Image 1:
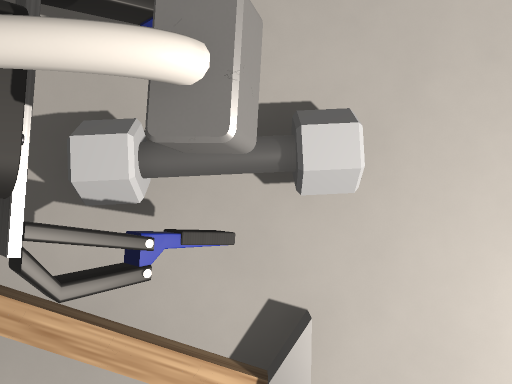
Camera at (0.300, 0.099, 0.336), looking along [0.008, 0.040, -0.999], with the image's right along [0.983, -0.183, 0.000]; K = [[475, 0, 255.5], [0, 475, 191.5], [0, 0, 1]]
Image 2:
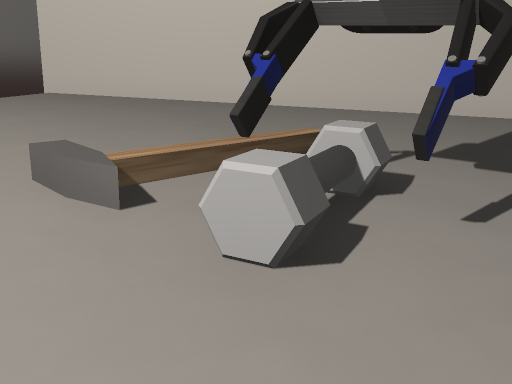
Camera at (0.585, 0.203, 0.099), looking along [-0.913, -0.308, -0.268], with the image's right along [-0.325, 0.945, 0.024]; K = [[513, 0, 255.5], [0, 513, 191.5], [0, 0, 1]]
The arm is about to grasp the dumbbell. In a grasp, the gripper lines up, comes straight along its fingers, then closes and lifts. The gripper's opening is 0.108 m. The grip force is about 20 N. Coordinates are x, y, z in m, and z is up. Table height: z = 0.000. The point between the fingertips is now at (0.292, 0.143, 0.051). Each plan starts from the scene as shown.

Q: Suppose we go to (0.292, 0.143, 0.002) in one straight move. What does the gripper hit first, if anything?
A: The table

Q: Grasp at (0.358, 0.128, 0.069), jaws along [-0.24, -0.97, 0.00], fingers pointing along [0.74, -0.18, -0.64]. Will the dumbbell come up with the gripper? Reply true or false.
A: false

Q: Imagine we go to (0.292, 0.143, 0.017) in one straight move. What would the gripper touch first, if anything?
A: Nothing

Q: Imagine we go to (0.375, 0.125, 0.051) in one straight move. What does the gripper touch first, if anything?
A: Nothing
